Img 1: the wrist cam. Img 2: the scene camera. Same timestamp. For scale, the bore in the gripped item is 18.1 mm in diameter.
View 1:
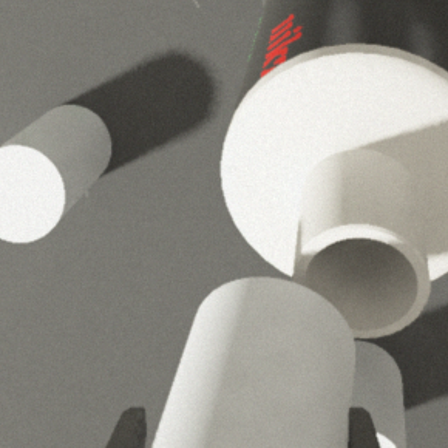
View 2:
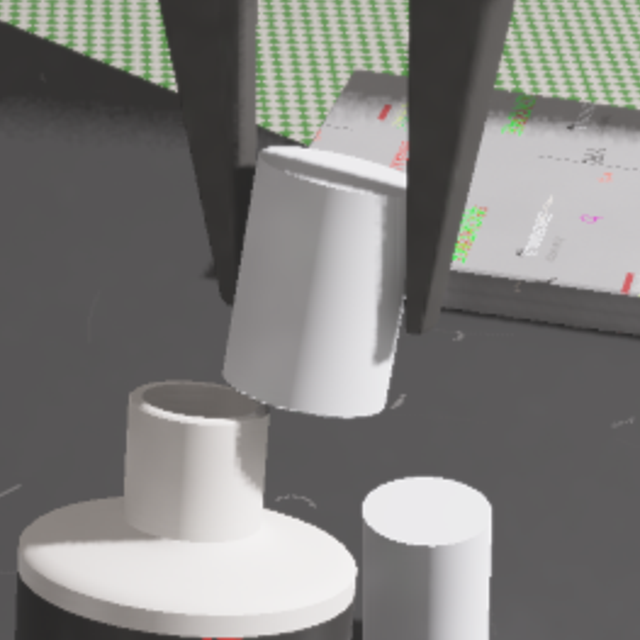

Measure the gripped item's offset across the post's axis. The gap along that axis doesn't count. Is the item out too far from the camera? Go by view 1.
Yes

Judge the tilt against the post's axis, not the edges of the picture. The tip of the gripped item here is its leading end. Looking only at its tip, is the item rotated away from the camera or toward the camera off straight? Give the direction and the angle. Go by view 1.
Toward the camera, 3°

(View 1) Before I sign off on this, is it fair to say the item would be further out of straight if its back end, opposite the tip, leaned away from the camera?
Yes

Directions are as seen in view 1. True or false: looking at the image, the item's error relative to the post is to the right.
False

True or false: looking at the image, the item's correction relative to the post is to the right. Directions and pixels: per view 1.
True
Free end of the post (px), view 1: [360, 284]
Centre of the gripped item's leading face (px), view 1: [274, 340]
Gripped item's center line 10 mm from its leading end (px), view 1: [258, 415]
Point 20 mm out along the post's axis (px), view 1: [362, 437]
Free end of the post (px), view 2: [199, 400]
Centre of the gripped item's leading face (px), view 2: [304, 390]
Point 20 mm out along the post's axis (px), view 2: [209, 247]
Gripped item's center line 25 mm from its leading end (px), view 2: [337, 203]
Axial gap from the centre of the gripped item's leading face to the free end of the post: 2 mm
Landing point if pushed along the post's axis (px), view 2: [302, 407]
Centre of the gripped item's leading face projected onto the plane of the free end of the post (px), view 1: [276, 326]
